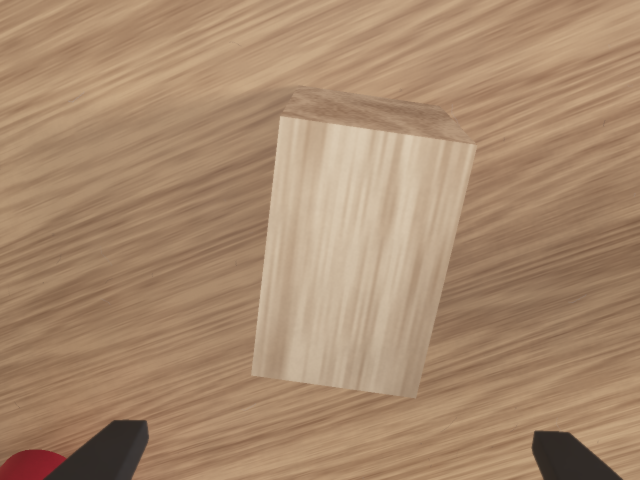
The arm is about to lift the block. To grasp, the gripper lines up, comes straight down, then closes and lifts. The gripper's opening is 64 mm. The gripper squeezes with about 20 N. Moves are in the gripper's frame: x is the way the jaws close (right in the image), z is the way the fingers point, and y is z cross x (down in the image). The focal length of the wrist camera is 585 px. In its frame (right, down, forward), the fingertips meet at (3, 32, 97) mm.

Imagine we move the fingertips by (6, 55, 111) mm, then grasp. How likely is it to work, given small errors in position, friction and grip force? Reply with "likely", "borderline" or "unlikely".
unlikely

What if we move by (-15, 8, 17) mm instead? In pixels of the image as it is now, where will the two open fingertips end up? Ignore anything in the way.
(106, 401) and (426, 410)
